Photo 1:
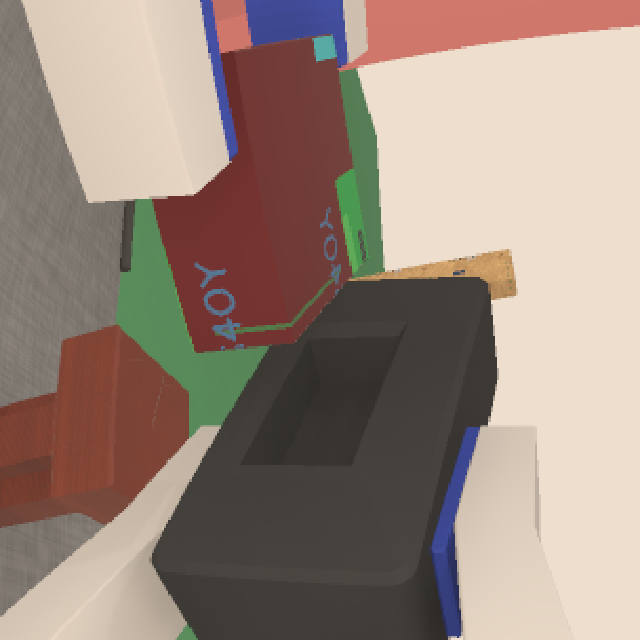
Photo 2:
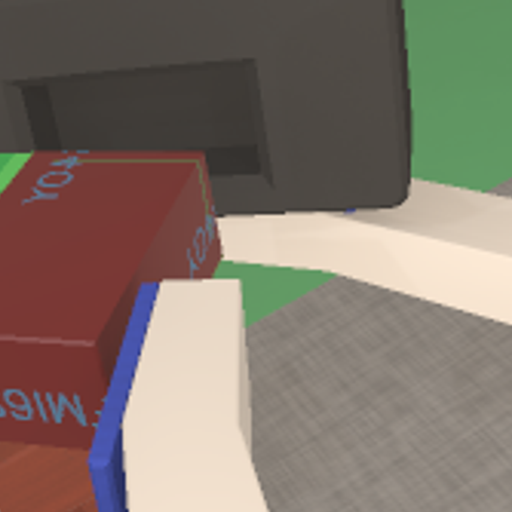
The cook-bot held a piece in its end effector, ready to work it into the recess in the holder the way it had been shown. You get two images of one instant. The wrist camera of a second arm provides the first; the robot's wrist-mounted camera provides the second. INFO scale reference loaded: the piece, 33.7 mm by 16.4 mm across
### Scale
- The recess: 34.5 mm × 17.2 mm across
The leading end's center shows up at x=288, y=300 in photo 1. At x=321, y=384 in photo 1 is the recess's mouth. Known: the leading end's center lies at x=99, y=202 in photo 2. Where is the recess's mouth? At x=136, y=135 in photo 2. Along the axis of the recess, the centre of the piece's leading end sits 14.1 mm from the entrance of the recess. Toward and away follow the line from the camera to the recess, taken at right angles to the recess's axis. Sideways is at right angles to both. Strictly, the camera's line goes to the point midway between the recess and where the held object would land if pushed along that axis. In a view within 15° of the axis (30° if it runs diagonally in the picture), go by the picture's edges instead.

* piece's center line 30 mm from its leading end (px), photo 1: x=248, y=109
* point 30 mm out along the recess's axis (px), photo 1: x=280, y=211
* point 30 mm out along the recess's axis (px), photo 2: x=79, y=241
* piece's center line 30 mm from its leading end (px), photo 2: x=8, y=341
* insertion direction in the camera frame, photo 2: [0.07, -0.56, 0.82]
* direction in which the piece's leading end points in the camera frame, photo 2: [0.19, -0.61, 0.77]
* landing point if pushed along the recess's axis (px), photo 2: x=124, y=155
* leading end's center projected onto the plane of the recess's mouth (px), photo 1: x=308, y=376
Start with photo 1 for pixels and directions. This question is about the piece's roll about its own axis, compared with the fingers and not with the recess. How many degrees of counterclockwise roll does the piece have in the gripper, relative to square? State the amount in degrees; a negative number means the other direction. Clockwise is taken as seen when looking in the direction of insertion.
4
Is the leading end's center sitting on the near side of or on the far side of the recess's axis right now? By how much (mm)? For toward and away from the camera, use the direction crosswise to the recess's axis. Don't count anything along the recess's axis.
far side, 3.6 mm
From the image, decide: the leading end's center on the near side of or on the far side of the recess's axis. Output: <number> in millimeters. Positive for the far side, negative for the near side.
3.6
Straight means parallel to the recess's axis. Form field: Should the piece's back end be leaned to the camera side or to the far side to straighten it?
The back end should be leaned 8° to the camera side.
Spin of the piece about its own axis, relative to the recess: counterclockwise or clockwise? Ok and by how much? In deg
clockwise, 1°
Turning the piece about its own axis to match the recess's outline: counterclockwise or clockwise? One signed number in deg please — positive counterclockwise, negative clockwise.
1
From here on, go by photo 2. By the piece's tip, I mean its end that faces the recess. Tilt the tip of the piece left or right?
Left
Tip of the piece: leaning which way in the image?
Right
